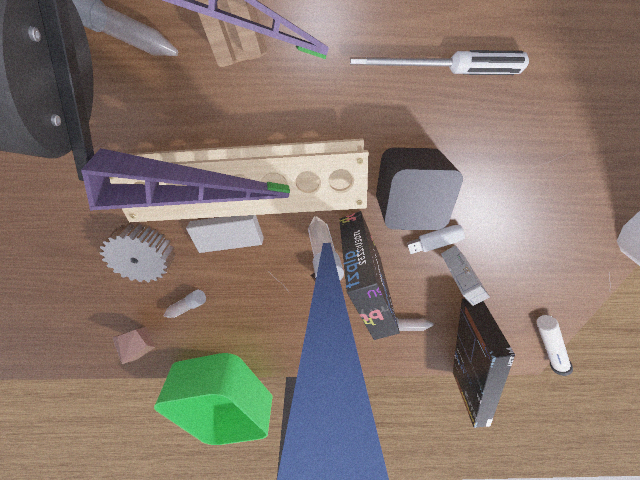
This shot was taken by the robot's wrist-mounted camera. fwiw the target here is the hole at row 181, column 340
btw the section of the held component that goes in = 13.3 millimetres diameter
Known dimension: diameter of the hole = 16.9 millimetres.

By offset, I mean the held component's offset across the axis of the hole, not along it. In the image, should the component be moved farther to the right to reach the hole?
Yes
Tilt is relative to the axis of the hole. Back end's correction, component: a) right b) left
b
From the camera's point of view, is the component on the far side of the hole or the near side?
The far side
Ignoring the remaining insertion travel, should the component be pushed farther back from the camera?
No.
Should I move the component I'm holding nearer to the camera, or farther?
I should move it nearer.
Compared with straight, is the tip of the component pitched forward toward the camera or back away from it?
The tip is pitched forward toward the camera.
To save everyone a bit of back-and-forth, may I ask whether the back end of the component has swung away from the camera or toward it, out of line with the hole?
Away
